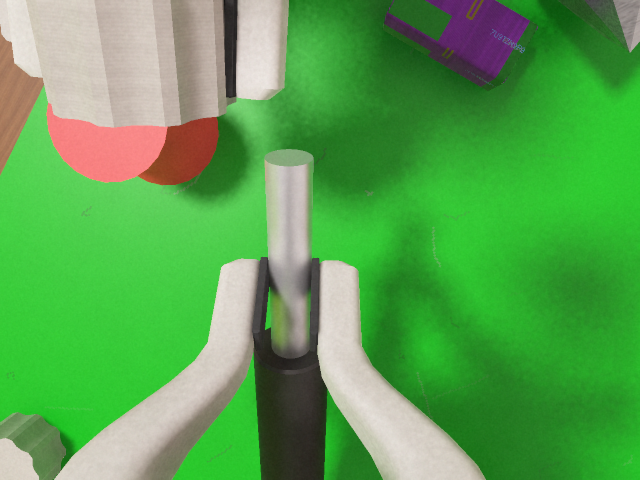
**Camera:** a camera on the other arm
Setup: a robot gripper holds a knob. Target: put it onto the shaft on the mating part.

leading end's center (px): [146, 100]
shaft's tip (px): [288, 157]
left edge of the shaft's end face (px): [264, 158]
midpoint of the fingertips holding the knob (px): [148, 87]
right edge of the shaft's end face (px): [312, 156]
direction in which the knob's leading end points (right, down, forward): [-0.06, 0.86, 0.50]
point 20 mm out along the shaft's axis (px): [287, 33]
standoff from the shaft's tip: 7.9 mm
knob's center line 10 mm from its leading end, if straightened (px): [137, 39]
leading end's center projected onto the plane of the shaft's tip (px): [153, 143]
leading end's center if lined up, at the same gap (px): [288, 112]

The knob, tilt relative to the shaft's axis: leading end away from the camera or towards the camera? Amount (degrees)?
1° away

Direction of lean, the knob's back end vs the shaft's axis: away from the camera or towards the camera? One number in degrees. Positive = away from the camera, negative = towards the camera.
-1

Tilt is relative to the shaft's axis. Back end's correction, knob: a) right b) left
b

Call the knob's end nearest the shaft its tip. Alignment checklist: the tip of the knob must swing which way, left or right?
right

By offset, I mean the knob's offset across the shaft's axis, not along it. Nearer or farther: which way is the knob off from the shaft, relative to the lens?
Farther

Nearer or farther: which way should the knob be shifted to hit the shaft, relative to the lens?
Nearer
